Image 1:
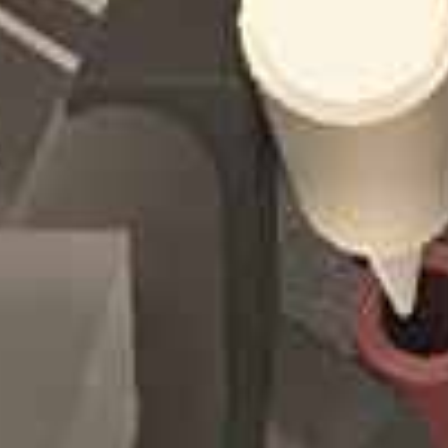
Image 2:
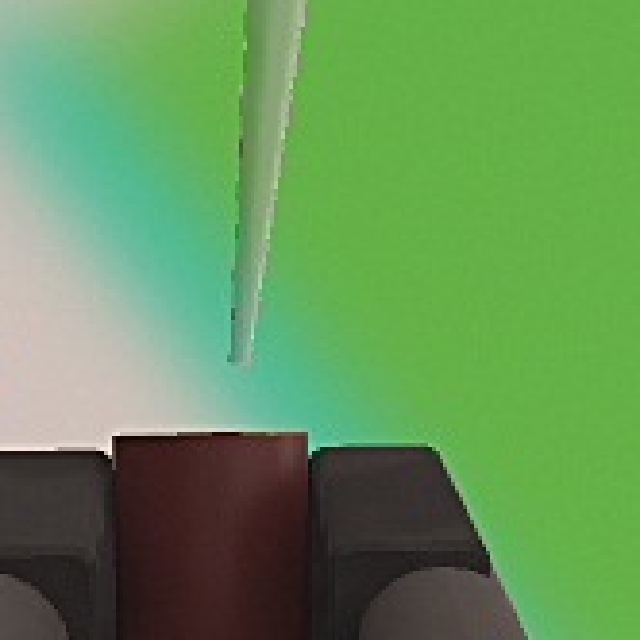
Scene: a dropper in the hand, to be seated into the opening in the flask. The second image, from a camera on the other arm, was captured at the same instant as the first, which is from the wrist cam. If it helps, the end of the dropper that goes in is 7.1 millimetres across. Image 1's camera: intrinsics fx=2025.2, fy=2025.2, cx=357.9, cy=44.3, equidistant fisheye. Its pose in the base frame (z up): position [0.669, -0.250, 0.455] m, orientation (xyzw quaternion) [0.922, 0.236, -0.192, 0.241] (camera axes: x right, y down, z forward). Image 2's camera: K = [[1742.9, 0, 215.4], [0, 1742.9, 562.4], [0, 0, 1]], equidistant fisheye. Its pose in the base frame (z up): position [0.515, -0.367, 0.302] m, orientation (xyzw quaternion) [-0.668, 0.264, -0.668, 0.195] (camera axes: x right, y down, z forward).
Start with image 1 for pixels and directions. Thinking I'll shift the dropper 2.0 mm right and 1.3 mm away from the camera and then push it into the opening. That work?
No. Tilt the dropper's rear end 2° right and 6° away from the camera, pivoting on its leading end. Then make that move, and slide it straight in.
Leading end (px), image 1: (404, 308)
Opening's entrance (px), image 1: (425, 311)
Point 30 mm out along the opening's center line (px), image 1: (433, 210)
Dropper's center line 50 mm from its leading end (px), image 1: (381, 181)
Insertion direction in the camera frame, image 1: [0.01, 0.40, 0.92]
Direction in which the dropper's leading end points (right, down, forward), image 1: [0.05, 0.30, 0.95]
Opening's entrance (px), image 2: (210, 433)
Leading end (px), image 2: (239, 365)
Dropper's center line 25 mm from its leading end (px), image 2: (272, 28)
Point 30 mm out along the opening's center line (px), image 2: (205, 27)
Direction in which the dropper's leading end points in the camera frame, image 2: [-0.10, 0.99, 0.07]
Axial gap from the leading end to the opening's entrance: 5.0 mm
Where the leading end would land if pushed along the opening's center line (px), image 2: (240, 433)
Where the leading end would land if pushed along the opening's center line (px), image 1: (404, 322)
